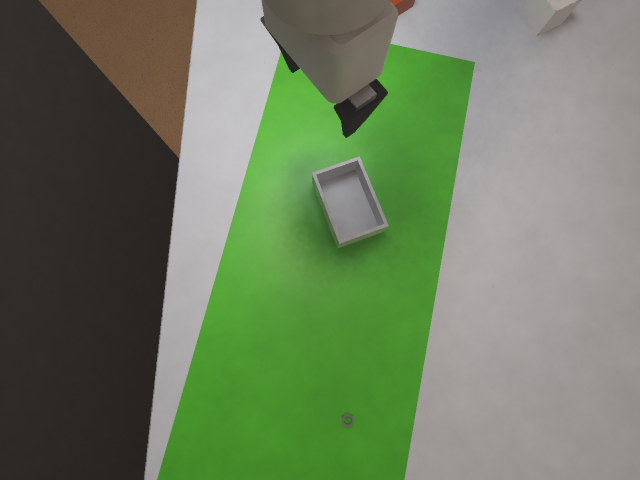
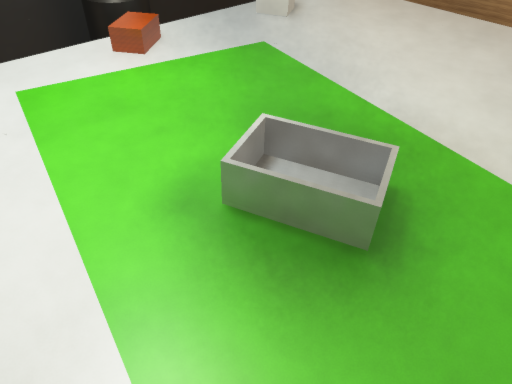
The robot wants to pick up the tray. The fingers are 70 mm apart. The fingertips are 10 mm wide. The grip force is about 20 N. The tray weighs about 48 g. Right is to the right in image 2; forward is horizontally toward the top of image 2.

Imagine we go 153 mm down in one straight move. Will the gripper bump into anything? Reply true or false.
false
